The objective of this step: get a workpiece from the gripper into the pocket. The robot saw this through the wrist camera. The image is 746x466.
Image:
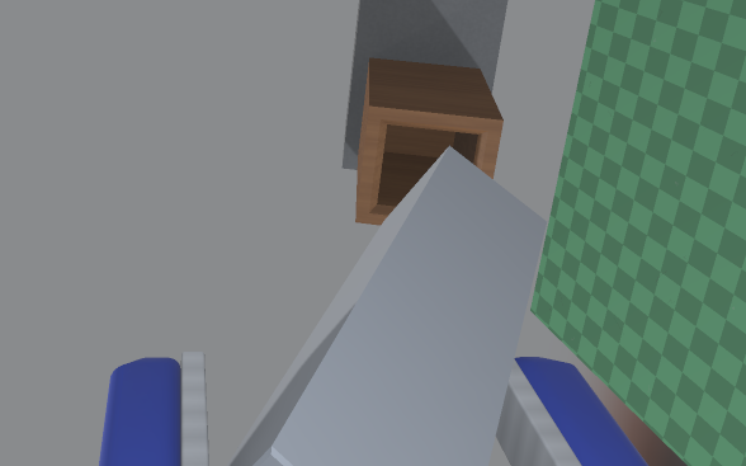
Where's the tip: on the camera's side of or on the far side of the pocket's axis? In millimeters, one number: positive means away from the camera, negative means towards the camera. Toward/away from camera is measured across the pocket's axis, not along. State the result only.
-8.0
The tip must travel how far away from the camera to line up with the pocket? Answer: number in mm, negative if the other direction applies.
8.0
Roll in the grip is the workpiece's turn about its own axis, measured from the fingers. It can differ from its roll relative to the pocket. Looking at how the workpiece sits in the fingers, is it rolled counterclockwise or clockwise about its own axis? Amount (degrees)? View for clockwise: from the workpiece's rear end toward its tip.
clockwise, 28°
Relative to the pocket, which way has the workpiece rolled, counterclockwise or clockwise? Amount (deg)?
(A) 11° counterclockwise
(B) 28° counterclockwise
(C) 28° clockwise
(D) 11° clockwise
C
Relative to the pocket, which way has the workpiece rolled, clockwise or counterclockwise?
clockwise
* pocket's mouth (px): x=426, y=173
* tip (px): x=461, y=220
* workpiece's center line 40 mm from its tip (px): x=363, y=438
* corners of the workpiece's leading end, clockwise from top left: x=449, y=144, x=547, y=220, x=473, y=292, x=384, y=220
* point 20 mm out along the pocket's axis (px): x=436, y=231
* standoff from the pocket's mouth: 32.7 mm
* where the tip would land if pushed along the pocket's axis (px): x=439, y=125
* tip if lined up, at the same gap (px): x=444, y=279
